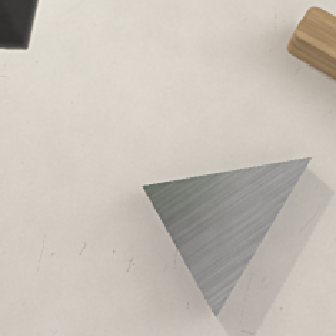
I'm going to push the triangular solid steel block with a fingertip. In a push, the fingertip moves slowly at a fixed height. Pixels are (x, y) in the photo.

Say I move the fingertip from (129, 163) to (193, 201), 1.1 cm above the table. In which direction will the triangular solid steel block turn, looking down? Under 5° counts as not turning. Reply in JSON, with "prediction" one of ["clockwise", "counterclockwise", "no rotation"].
{"prediction": "counterclockwise"}
